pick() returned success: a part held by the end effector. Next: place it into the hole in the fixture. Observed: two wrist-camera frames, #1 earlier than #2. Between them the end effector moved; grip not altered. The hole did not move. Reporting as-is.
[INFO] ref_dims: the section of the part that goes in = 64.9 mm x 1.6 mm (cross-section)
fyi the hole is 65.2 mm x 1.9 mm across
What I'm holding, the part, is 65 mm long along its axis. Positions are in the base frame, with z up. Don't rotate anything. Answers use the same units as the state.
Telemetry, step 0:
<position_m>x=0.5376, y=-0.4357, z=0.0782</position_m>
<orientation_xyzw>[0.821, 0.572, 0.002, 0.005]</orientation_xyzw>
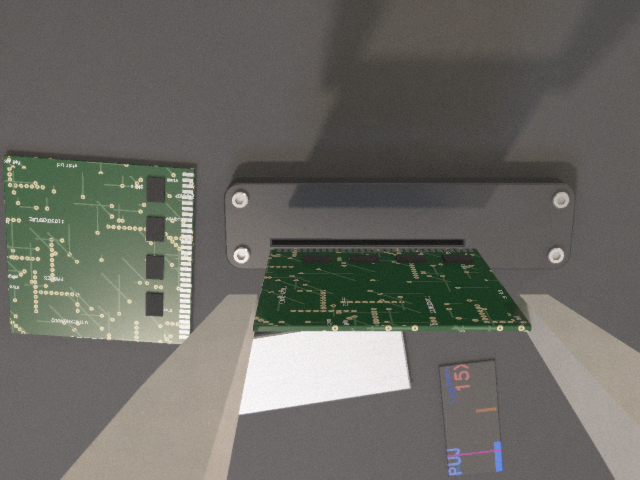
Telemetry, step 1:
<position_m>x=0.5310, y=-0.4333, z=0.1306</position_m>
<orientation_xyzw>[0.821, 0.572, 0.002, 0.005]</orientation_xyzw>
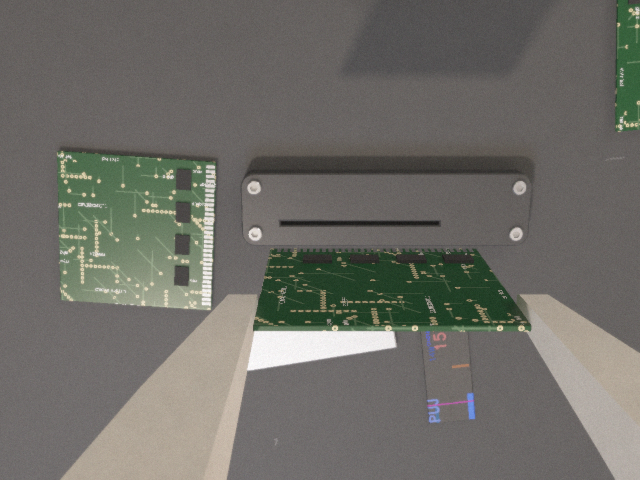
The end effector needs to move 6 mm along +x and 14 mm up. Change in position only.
x=0.0060, y=0.0000, z=0.0140

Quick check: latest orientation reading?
[0.821, 0.572, 0.002, 0.005]
